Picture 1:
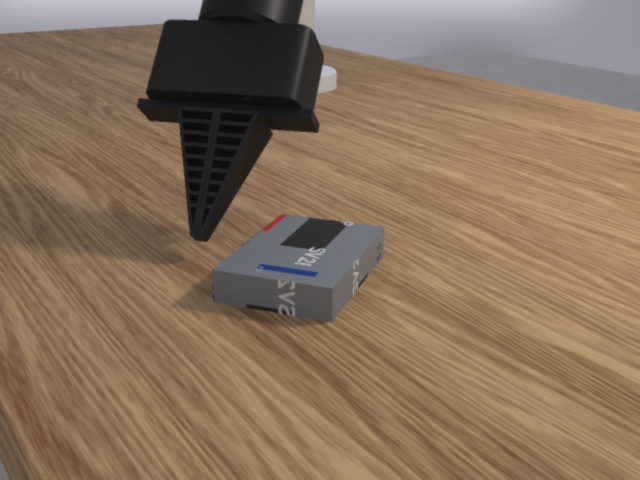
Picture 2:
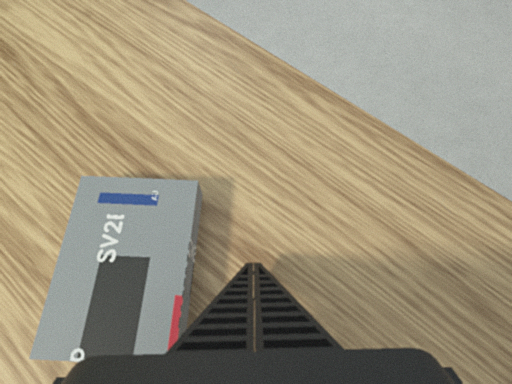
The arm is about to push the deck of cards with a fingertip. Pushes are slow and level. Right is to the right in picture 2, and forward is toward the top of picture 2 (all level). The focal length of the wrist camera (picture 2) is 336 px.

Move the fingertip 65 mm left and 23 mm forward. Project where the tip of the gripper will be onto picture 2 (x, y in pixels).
(122, 224)

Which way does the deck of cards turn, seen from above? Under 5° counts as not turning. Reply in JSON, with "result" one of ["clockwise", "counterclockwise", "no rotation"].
{"result": "counterclockwise"}

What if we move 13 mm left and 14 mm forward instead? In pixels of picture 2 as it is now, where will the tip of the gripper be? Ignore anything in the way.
(227, 241)

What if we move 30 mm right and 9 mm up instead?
(321, 267)

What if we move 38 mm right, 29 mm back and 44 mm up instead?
(371, 339)

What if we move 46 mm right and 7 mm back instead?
(353, 285)
